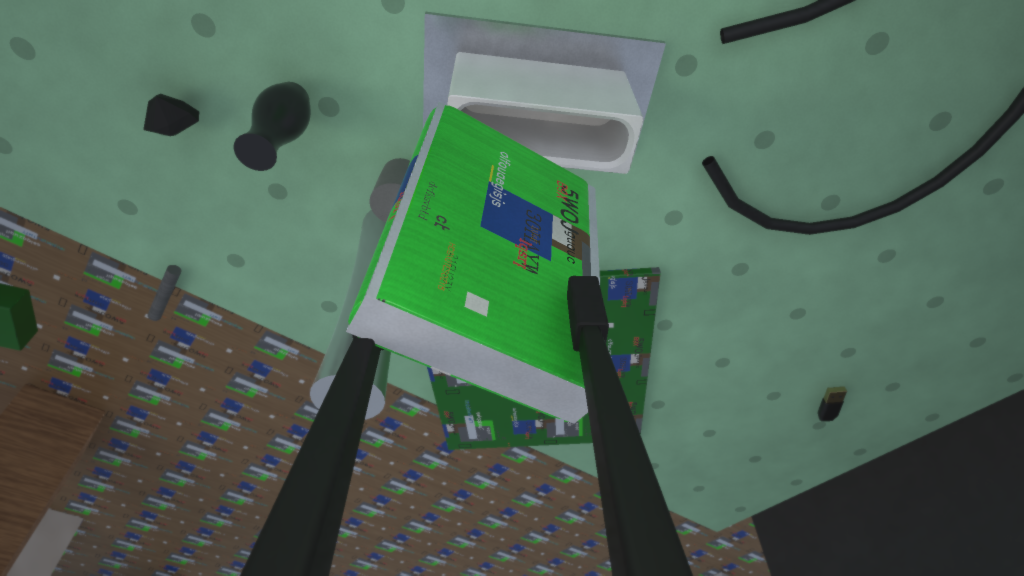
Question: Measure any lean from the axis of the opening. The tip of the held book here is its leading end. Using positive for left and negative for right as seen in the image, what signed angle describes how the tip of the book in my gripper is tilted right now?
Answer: -5°
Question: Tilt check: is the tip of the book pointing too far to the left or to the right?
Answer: right
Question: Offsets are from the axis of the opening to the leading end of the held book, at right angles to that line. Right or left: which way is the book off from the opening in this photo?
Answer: It's off to the left.
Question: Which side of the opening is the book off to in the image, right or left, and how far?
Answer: Left, 13.2 mm
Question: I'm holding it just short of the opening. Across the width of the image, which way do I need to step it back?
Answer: To the right.
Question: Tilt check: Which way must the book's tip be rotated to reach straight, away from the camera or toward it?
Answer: The tip must be rotated 2° away from the camera.
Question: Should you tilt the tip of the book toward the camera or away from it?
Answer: away
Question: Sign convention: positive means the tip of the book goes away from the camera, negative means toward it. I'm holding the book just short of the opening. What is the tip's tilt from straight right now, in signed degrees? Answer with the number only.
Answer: -2
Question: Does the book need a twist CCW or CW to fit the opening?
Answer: It needs a 23° twist CCW.
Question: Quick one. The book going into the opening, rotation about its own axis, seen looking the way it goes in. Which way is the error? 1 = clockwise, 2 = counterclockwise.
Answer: 1
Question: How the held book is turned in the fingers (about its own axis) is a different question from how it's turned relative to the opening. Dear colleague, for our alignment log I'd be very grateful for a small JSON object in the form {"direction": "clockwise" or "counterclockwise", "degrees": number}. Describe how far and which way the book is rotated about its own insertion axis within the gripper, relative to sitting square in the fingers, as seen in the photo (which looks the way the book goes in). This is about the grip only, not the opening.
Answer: {"direction": "clockwise", "degrees": 28}
